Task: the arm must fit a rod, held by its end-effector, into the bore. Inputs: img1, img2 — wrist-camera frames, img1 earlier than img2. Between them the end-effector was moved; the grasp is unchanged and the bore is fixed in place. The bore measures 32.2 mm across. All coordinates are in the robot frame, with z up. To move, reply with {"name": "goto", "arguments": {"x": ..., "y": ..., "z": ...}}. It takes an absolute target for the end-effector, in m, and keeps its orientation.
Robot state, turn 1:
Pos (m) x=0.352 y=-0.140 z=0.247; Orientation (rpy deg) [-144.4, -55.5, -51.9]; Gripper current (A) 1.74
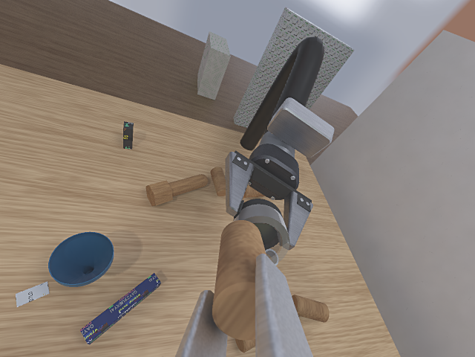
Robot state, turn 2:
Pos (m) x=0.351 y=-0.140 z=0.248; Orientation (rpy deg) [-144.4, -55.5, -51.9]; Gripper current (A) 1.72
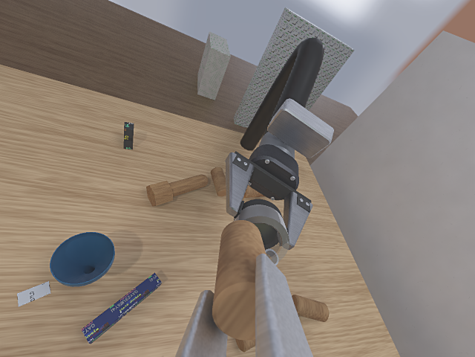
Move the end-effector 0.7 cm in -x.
{"name": "goto", "arguments": {"x": 0.344, "y": -0.140, "z": 0.248}}
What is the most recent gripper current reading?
1.72 A
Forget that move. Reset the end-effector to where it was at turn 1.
{"name": "goto", "arguments": {"x": 0.352, "y": -0.140, "z": 0.247}}
